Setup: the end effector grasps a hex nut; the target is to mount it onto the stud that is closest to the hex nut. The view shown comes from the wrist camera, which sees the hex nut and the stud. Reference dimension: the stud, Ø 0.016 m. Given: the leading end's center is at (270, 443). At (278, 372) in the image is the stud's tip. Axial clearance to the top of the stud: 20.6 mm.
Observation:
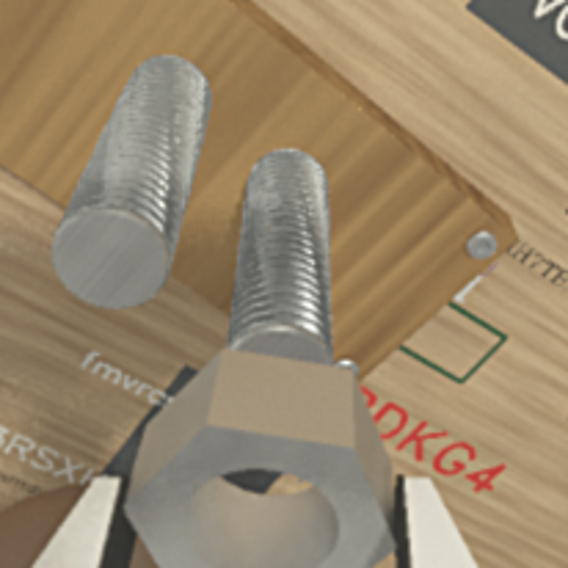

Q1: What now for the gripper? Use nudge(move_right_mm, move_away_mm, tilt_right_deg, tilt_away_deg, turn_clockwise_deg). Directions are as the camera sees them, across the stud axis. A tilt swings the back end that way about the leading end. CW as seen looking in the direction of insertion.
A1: nudge(0.5, 5.5, 2, 2, 0)
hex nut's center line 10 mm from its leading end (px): (263, 503)
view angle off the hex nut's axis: 40.7°
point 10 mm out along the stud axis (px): (276, 419)
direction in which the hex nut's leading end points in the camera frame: [0.02, -0.51, 0.86]
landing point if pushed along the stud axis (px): (276, 340)
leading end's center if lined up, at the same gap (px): (273, 477)
